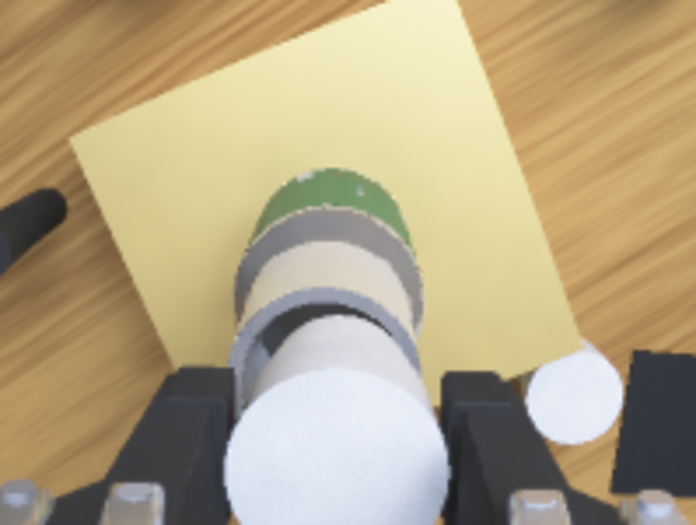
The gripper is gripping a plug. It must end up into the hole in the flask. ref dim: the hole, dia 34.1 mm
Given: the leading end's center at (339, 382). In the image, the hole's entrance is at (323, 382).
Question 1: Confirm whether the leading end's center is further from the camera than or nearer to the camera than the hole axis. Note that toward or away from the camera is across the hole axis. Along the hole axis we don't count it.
nearer
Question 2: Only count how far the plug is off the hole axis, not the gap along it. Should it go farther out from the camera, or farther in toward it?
Farther out from the camera, 2.9 mm.
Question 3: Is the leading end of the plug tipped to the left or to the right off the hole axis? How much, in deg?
0°
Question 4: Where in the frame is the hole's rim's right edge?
(406, 385)
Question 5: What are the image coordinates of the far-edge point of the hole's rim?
(321, 459)
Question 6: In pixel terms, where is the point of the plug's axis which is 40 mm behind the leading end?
(337, 461)
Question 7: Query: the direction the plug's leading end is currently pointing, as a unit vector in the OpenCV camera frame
[0.01, -0.35, 0.94]
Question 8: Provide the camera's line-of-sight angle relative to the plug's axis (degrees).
19°
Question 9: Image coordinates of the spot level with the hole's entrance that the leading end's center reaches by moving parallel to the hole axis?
(340, 369)
